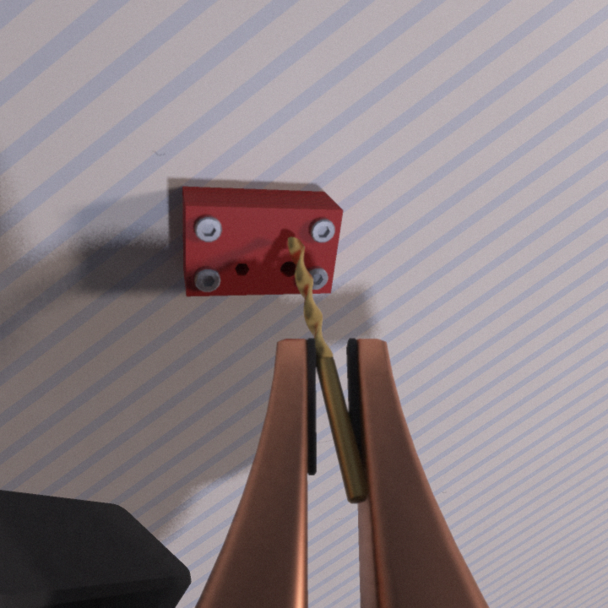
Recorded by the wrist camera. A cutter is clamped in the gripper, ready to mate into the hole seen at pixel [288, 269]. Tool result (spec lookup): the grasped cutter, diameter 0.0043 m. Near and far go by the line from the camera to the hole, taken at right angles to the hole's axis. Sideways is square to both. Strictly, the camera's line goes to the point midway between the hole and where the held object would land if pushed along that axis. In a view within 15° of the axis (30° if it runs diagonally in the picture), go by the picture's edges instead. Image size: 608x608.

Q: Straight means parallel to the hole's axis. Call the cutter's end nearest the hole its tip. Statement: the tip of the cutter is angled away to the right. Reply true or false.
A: true
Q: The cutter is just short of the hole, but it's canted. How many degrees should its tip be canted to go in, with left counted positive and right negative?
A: +13°
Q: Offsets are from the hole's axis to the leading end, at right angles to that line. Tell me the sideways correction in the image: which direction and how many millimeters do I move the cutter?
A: Left, 5 mm
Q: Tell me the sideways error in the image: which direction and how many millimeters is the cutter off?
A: Right, 5 mm
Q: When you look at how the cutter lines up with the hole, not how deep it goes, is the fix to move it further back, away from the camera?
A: Yes
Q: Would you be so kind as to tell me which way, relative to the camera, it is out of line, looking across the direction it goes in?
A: Toward the camera
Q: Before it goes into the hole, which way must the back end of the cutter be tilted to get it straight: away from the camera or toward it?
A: The back end must be tilted 21° toward the camera.
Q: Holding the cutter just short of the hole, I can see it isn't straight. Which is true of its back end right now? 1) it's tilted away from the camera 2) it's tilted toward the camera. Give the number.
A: 1
